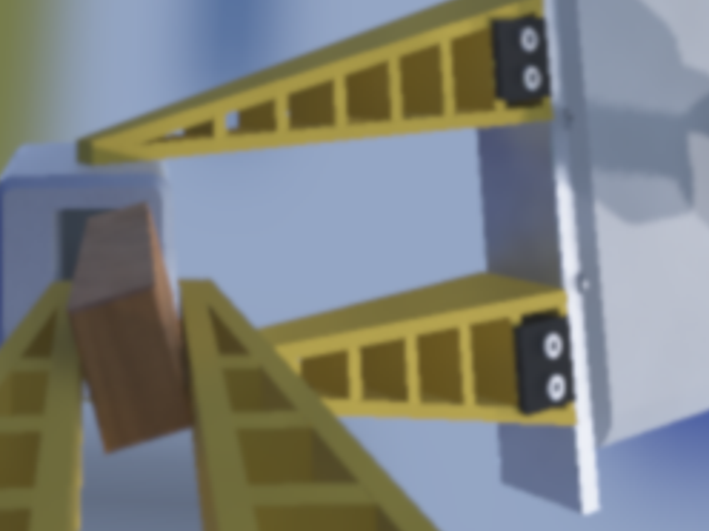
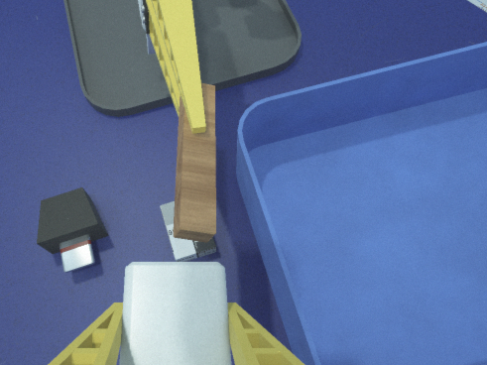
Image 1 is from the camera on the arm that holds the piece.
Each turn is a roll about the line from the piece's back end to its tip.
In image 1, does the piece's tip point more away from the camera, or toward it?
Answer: Away
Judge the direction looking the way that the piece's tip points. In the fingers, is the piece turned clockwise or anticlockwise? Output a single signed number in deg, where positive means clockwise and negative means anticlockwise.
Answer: -15
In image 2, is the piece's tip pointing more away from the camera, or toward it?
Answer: Toward
